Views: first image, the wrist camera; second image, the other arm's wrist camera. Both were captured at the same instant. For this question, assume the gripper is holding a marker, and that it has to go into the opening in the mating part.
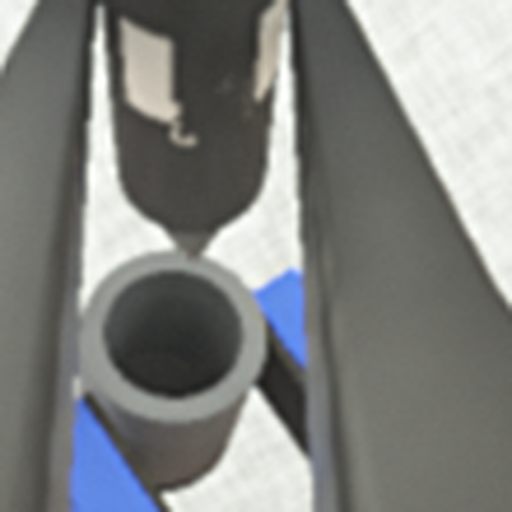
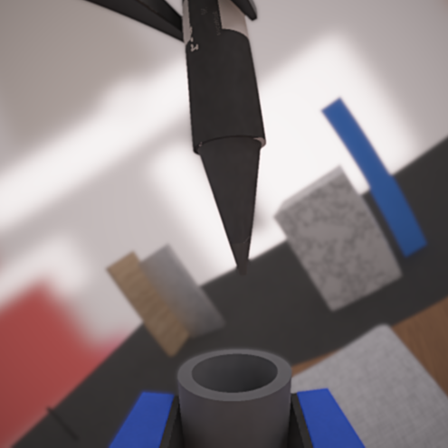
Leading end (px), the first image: [192, 257]
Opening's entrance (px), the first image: [173, 333]
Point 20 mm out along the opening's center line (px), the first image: [183, 282]
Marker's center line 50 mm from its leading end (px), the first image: [192, 65]
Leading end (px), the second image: [243, 275]
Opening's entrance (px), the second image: [234, 370]
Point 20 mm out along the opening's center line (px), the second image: [232, 285]
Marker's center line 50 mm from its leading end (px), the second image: [219, 62]
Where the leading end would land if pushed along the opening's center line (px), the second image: [244, 367]
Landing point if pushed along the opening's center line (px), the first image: [180, 314]
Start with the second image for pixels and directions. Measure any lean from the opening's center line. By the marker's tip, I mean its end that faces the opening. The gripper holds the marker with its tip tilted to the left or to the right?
The tip is tilted to the right.
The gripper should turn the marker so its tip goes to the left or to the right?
So the tip goes to the left.
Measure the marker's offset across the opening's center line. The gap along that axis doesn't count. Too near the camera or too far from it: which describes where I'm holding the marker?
Too far from it.
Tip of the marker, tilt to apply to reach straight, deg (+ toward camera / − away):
-2°
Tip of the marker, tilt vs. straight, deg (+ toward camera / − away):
2°
